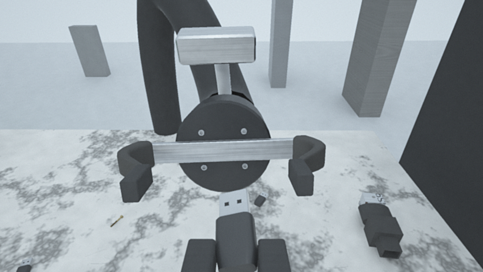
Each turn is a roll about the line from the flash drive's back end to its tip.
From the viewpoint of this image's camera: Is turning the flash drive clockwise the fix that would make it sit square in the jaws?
yes

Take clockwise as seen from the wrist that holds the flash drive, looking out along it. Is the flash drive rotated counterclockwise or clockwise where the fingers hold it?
counterclockwise

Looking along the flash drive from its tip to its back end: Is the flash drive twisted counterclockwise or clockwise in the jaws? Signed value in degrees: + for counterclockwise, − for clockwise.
-16
